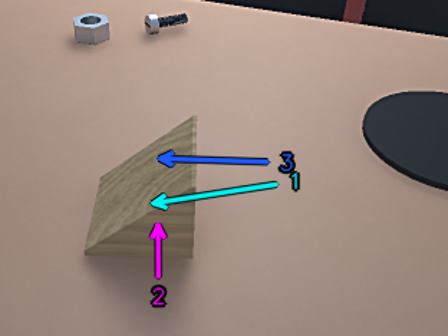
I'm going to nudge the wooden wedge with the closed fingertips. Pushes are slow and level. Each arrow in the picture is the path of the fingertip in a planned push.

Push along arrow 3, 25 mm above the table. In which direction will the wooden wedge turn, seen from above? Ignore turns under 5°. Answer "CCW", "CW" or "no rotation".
CCW
